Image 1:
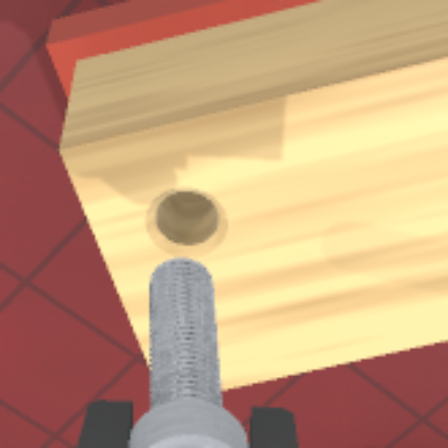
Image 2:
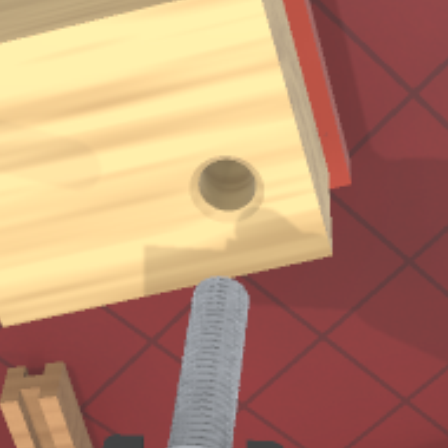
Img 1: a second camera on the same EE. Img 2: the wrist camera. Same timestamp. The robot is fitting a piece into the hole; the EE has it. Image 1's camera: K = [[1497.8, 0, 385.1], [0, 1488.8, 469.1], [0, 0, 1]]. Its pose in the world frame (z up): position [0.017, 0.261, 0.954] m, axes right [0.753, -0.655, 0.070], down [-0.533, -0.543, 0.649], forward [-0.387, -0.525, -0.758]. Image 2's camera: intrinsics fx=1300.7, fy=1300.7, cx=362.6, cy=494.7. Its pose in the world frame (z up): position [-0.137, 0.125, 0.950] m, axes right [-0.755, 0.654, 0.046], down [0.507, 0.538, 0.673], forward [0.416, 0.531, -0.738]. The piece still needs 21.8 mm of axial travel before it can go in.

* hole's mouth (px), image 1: (186, 223)
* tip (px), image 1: (181, 284)
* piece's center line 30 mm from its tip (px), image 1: (187, 420)
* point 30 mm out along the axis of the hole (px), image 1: (179, 353)
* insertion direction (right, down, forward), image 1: [-0.07, -0.65, 0.76]
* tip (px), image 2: (221, 297)
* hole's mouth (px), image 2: (227, 190)
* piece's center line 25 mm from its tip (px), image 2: (203, 422)
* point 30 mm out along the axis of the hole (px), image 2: (219, 303)
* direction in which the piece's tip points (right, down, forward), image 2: [0.01, -0.73, 0.68]
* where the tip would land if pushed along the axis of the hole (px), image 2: (226, 216)
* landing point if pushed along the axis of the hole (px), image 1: (187, 194)
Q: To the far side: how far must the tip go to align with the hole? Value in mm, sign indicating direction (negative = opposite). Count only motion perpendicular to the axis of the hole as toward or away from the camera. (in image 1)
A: +4.5
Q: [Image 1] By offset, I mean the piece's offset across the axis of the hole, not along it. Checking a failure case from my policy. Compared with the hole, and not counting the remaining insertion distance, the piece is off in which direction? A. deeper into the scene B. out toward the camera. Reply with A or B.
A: B
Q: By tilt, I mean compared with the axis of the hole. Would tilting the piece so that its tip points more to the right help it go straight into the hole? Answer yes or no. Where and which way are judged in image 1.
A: yes
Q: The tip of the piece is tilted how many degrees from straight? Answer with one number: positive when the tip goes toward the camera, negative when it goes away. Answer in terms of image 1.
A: -4.8°
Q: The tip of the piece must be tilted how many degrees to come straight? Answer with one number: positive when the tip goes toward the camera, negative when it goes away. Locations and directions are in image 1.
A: +4.8°
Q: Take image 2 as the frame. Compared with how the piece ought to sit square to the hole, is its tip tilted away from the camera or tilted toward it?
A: Toward it
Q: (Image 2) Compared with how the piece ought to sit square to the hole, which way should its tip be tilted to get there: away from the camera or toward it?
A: Away from the camera
